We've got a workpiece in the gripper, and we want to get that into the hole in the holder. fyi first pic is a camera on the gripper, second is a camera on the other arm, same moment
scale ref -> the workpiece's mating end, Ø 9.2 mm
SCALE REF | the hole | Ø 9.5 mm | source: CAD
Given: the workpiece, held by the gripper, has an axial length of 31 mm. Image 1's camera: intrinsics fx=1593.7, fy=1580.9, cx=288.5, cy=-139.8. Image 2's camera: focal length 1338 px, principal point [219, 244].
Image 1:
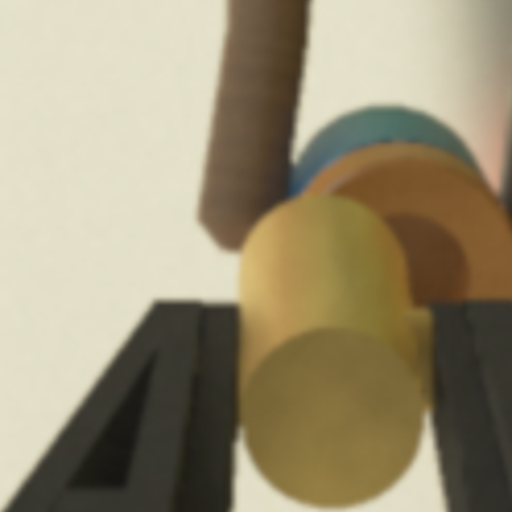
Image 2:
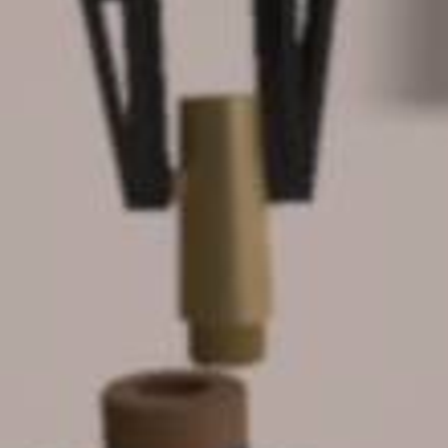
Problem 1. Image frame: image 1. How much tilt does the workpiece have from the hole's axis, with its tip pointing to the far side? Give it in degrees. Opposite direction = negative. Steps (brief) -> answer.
If it were straight, the workpiece would be seen about 15° from end-on
It's seen about 15° from end-on
Its back end leans 15 - 15 = 0°
Answer: 0
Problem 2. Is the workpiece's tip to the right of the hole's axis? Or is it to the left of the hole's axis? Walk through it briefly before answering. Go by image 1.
Tip at [320, 256], hole at [405, 278]
Gap along the axis ≈ 3.6 mm
Pushed straight in, it lands at [319, 243]
Its miss has a component of 78.7 px left
Scale that way ≈ 13.8 px/mm
Offset = 78.7 / 13.8 = 5.7 mm
Answer: Left
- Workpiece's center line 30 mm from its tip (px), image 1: [332, 414]
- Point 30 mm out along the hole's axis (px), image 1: [446, 436]
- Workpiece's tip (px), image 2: [227, 359]
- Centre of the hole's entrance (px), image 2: [173, 386]
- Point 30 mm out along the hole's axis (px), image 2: [162, 133]
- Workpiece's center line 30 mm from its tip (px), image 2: [218, 101]
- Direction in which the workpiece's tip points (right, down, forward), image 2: [0.04, 0.99, 0.17]
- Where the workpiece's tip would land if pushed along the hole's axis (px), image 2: [228, 388]
